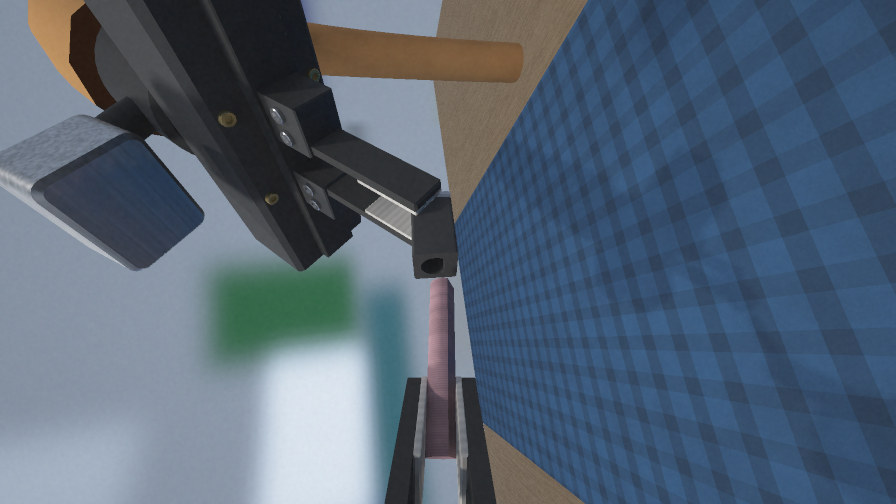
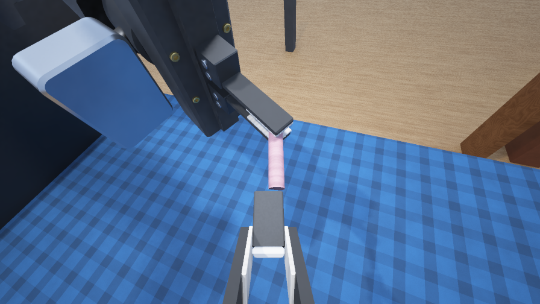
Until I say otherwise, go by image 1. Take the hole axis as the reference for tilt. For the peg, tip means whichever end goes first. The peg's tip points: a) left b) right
b
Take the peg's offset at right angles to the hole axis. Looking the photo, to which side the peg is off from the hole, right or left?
Right
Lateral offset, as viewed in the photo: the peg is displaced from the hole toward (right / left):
Right
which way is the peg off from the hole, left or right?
right
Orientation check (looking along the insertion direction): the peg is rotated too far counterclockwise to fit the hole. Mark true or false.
True
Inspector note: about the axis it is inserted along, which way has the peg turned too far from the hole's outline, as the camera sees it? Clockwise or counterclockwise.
counterclockwise
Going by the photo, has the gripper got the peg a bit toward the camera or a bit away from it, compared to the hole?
A bit away from the camera, 3.8 mm.
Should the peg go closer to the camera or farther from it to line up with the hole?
Closer
